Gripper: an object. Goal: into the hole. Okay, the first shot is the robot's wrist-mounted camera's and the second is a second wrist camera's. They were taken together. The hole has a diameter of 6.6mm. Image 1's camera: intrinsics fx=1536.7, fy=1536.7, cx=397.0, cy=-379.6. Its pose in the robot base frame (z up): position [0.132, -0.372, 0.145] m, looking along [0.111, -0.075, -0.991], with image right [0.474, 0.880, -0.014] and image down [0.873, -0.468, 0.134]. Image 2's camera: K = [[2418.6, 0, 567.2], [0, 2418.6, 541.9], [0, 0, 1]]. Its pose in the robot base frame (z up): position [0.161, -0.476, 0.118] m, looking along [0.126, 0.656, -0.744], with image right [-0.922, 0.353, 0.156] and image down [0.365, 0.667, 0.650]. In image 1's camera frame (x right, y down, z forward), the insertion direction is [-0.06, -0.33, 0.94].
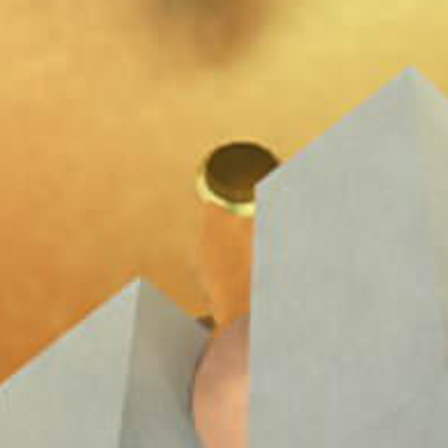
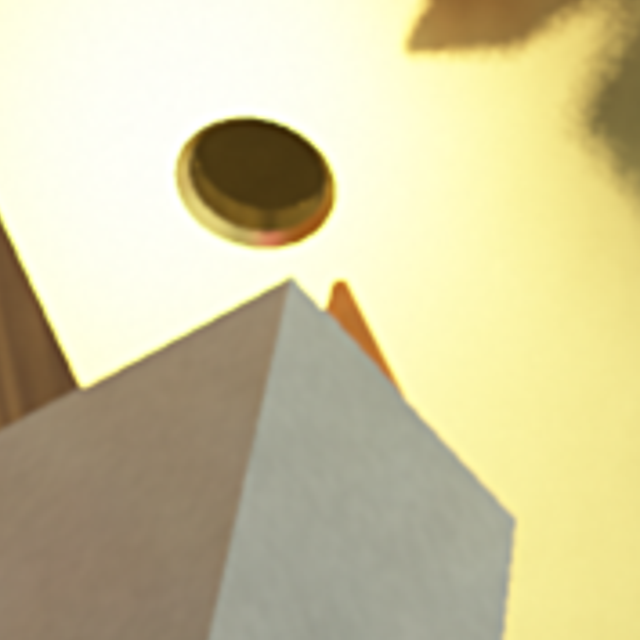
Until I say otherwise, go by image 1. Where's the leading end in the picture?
[209, 205]
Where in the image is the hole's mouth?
[241, 178]
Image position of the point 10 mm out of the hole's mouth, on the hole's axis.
[237, 261]
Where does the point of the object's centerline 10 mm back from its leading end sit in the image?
[235, 265]
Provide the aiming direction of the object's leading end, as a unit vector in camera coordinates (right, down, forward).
[-0.31, -0.09, 0.95]
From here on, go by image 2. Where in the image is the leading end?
[339, 283]
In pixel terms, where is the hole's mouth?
[255, 184]
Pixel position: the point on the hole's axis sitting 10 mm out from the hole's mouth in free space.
[221, 315]
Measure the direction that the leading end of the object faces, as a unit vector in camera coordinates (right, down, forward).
[-0.14, -0.86, 0.49]
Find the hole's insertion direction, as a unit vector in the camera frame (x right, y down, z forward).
[0.06, -0.69, 0.72]
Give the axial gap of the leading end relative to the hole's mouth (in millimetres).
9.2
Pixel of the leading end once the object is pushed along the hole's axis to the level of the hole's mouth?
[364, 163]
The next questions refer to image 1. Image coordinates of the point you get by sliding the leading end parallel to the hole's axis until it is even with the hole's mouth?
[215, 131]
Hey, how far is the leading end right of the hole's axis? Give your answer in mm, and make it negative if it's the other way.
-2.5
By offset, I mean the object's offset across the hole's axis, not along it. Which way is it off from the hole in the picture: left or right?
Left
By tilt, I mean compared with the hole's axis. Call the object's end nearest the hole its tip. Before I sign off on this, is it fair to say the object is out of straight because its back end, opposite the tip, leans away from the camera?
No
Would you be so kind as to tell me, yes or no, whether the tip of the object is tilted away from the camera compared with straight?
Yes
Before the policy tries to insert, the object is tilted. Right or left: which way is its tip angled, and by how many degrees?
Left, 14 degrees
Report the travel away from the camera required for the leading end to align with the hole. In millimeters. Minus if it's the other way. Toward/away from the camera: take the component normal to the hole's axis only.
4.9
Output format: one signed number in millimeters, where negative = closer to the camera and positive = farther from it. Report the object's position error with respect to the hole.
-4.9
